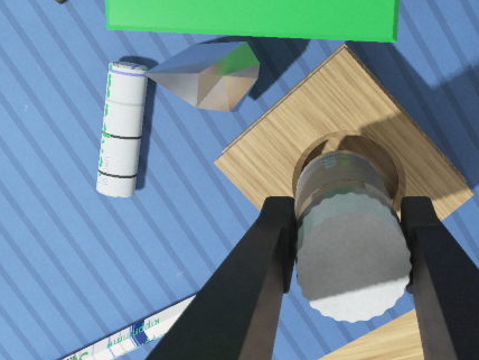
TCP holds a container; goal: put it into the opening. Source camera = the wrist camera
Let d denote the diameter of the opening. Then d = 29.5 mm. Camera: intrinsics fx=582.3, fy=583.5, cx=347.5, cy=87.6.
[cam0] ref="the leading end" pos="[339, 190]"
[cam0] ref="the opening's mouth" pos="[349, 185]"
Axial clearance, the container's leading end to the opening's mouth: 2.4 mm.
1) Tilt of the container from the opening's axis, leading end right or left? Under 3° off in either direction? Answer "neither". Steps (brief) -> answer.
Leading end at [339, 190]
50 mm back along its center line: [353, 264]
If it were straight, that would be at [335, 277]
The difference has a component of 17.2 px right
At about 4.88 px/mm, that's 17.2 / 4.88 = 3.5 mm
Its rear end leans asin(3.5 / 50) = 4° that way, so its leading end points left
Final answer: left

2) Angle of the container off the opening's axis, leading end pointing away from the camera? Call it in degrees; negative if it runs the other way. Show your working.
Leading end at [339, 190]
50 mm back along its center line: [353, 264]
If it were straight, that would be at [335, 277]
The difference has a component of 13.0 px toward the camera
At about 4.52 px/mm, that's 13.0 / 4.52 = 2.9 mm
Its rear end leans asin(2.9 / 50) = 3° that way, so its leading end points away from the camera
Final answer: 3

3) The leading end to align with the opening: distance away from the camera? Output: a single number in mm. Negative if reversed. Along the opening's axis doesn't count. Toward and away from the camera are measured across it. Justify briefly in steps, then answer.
Leading end at [339, 190], opening at [349, 185]
Gap along the axis ≈ 2.4 mm
Pushed straight in, it lands at [339, 187]
Its miss has a component of 2.4 px away from the camera
Scale that way ≈ 3.25 px/mm
Offset = 2.4 / 3.25 = 0.7 mm
Final answer: -0.7

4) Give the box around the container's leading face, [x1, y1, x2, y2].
[303, 155, 375, 225]

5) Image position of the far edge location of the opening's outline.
[348, 232]

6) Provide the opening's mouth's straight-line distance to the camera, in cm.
17.3 cm

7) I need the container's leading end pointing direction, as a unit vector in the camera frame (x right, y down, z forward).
[-0.07, -0.13, 0.99]
